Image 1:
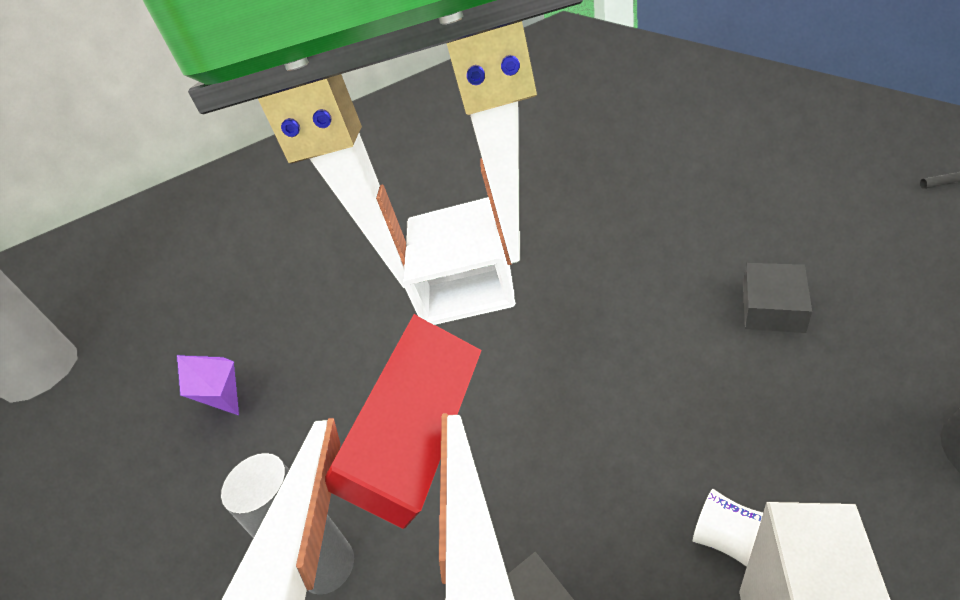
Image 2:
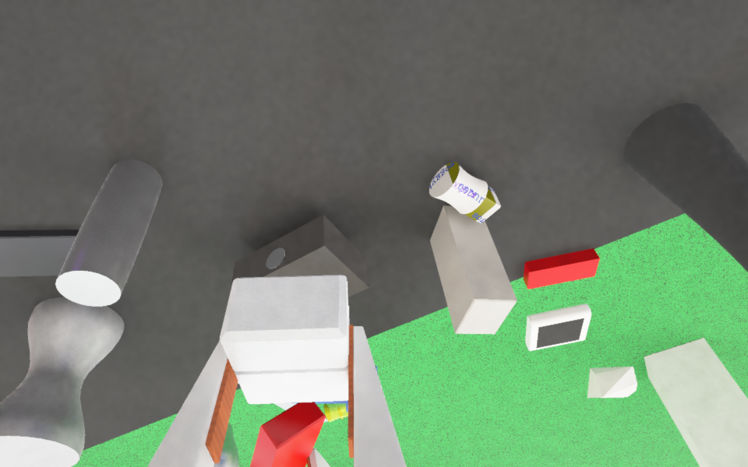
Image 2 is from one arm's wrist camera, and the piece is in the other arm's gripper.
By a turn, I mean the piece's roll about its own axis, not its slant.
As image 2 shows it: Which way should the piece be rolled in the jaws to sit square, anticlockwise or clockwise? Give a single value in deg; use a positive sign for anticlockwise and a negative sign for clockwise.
-27
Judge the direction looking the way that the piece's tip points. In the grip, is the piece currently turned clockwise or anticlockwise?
Clockwise
